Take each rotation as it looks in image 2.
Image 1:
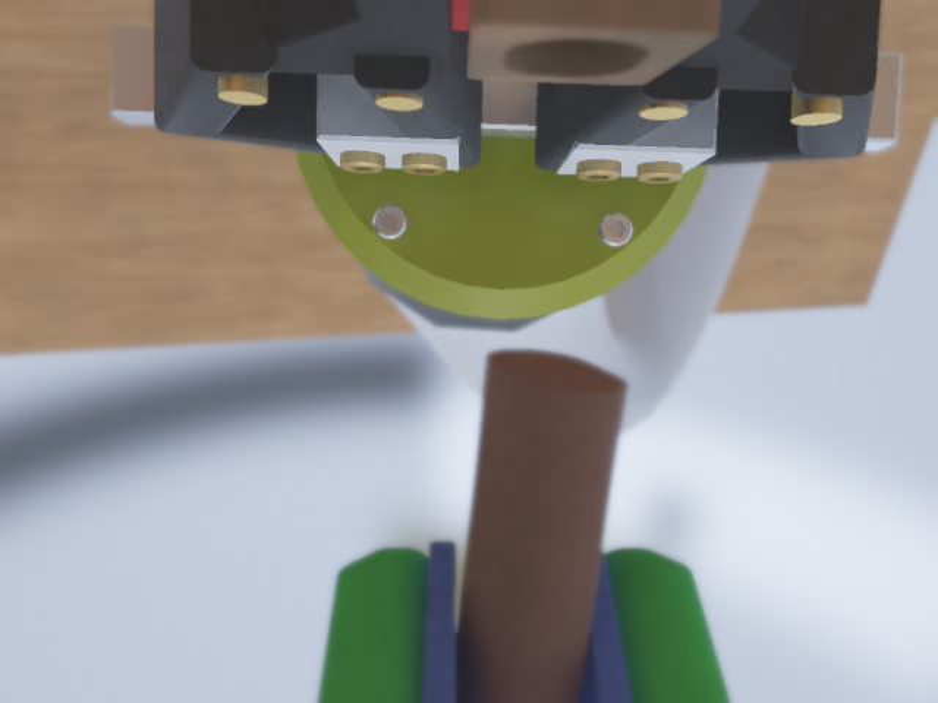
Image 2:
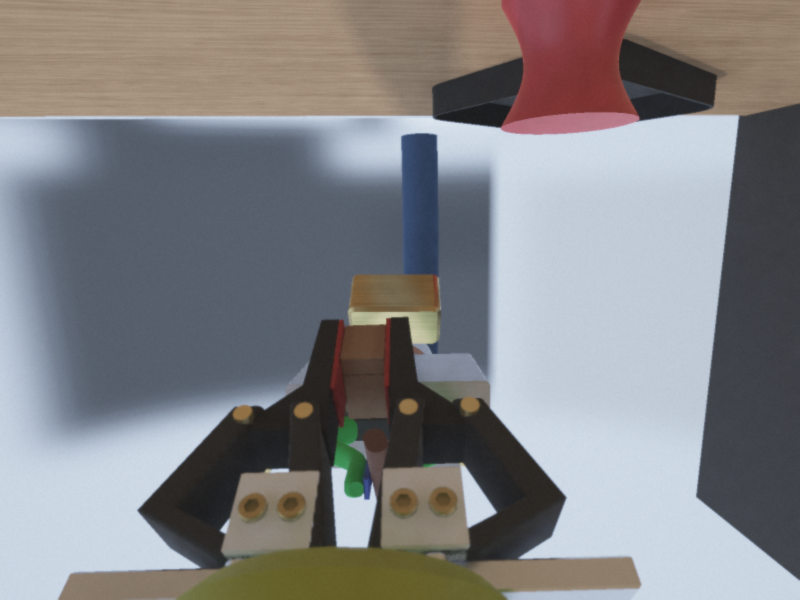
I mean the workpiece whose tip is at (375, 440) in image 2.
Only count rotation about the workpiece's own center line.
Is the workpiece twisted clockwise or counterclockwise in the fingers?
counterclockwise
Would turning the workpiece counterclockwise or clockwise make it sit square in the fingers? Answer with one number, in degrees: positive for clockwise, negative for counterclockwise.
22
